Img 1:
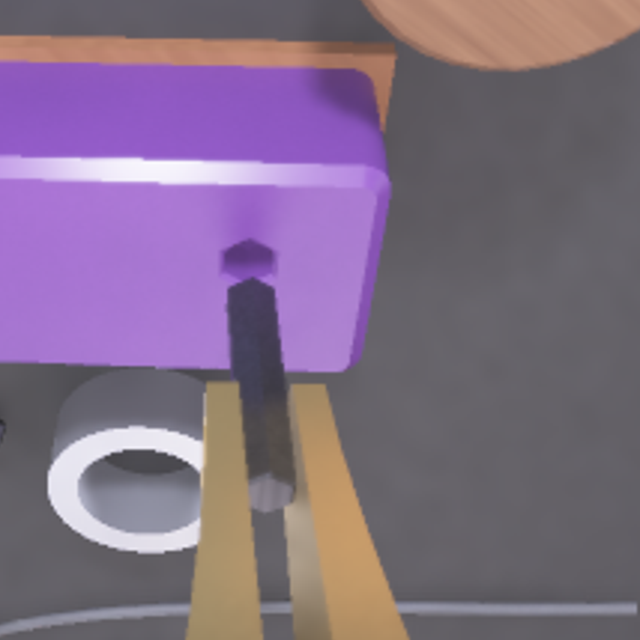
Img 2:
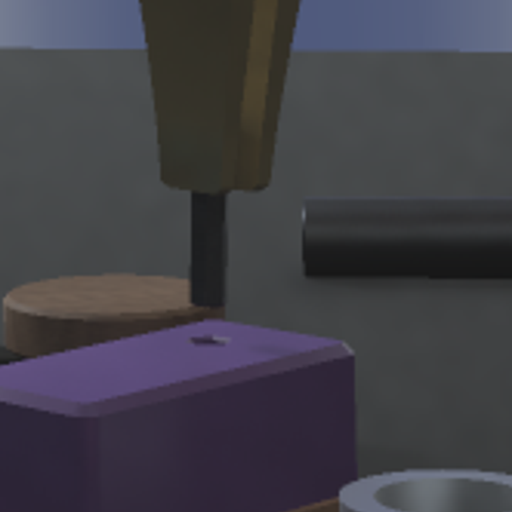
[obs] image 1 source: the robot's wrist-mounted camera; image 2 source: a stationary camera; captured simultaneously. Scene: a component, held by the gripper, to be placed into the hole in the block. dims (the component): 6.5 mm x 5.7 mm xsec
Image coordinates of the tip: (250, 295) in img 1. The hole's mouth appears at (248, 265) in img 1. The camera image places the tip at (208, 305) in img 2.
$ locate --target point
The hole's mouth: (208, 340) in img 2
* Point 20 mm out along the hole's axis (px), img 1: (249, 374)
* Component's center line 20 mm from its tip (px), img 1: (260, 414)
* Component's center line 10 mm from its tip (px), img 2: (209, 246)
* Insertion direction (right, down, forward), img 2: [0.03, 1.00, 0.00]
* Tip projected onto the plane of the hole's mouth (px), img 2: (209, 340)
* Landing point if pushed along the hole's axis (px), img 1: (249, 265)

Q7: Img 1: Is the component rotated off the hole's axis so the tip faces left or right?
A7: Left

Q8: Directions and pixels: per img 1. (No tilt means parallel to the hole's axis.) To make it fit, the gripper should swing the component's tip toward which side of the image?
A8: Right

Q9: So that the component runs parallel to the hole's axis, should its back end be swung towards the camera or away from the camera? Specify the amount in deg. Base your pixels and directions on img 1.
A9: 1 degree towards
